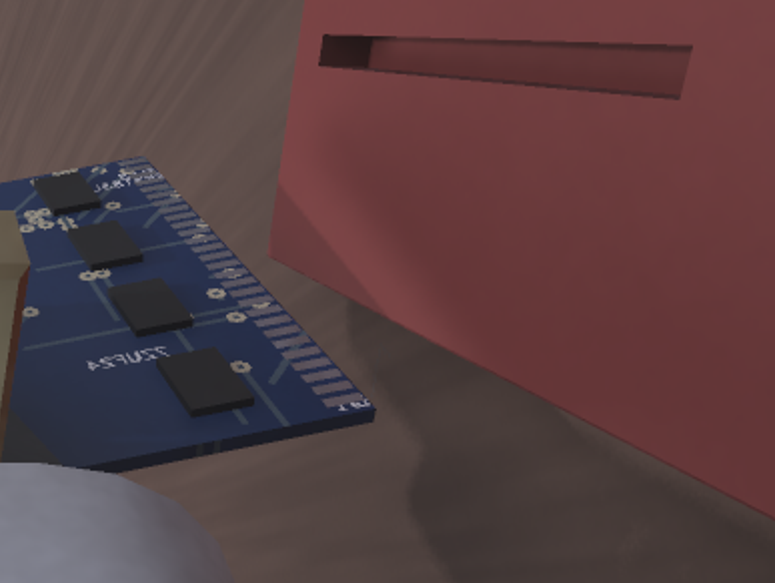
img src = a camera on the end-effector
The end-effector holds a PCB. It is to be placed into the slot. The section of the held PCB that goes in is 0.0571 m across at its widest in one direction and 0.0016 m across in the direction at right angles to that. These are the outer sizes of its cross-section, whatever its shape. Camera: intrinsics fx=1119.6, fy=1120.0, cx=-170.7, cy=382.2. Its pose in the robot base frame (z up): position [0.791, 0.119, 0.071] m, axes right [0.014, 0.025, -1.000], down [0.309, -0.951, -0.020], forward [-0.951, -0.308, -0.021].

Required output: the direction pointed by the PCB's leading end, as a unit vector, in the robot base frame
[-0.08, 0.19, -0.98]
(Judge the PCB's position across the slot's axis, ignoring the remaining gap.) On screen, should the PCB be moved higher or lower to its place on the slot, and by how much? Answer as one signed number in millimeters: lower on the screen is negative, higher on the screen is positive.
+21 mm
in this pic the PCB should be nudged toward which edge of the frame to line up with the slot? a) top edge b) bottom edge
a
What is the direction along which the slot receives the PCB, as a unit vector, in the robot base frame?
[0.00, 0.00, -1.00]
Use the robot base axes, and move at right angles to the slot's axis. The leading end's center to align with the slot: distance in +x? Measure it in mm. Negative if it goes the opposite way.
13
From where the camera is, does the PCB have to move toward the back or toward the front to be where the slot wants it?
front
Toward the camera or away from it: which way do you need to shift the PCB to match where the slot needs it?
Toward
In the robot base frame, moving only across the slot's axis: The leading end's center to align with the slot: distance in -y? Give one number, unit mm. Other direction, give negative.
-23
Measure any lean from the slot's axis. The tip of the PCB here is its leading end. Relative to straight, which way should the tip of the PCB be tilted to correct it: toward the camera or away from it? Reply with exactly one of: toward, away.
toward
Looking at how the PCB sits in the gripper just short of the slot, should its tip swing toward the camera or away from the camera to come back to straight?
Its tip should swing 3.5° toward the camera.
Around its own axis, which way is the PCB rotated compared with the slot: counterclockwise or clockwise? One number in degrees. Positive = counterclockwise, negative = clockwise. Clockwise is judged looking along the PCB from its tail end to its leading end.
-17.4
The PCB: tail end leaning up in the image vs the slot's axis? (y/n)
no
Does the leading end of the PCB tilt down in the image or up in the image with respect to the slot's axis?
up
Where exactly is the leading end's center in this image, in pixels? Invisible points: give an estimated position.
[239, 264]
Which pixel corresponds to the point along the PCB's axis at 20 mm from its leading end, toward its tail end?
[66, 298]
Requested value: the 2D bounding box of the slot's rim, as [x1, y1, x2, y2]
[318, 34, 693, 100]
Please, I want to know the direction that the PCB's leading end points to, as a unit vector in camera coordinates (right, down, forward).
[0.98, -0.19, 0.04]
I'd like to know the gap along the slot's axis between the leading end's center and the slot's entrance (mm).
13 mm
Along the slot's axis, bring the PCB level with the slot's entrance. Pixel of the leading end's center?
[350, 267]
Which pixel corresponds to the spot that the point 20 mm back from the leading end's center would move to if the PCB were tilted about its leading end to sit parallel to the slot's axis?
[62, 260]
